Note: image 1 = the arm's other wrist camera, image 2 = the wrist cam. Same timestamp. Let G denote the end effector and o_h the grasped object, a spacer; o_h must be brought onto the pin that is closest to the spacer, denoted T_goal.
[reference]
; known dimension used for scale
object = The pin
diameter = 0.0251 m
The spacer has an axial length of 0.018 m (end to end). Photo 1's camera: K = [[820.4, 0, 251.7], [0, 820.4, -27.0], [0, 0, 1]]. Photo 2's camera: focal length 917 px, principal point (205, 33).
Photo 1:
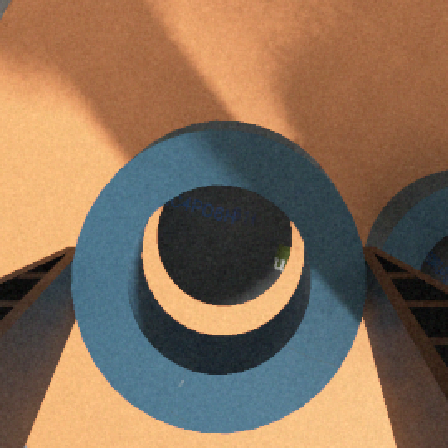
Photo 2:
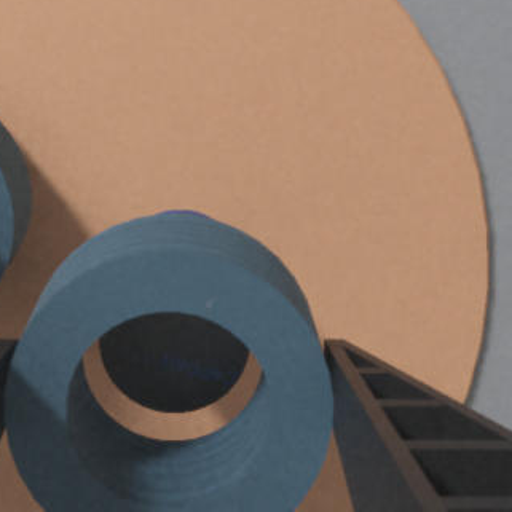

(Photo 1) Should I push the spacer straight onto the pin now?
Yes. It's lined up and straight, so push it straight on.
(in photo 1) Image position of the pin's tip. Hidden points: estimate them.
(224, 235)
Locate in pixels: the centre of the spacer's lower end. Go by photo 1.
(223, 251)
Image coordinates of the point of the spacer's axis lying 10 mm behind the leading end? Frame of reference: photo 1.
(220, 266)
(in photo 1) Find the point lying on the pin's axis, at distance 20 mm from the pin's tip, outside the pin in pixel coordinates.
(220, 263)
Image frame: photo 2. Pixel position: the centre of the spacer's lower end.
(173, 354)
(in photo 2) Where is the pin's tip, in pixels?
(174, 341)
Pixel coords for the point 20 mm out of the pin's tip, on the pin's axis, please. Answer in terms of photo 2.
(169, 401)
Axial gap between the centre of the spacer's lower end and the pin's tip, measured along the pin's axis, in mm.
7.3 mm
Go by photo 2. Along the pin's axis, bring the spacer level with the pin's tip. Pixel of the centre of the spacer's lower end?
(174, 334)
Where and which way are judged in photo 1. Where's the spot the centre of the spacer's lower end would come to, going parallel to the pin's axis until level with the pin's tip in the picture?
(224, 241)
